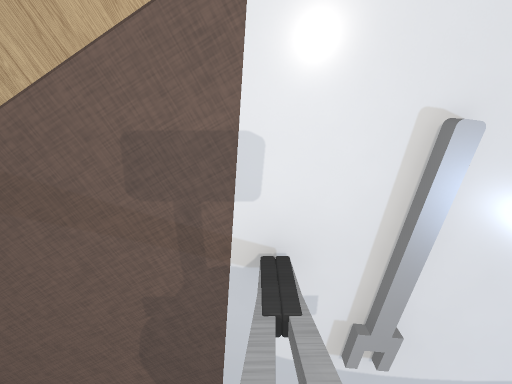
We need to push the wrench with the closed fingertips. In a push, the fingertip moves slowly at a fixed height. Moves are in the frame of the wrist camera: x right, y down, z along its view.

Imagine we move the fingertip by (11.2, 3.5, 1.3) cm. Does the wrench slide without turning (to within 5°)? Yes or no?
No

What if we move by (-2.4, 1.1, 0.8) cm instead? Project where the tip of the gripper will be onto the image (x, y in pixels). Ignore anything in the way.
(234, 278)

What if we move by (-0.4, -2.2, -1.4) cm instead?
(268, 232)

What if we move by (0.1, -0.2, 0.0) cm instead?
(276, 262)

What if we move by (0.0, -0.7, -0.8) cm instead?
(276, 257)
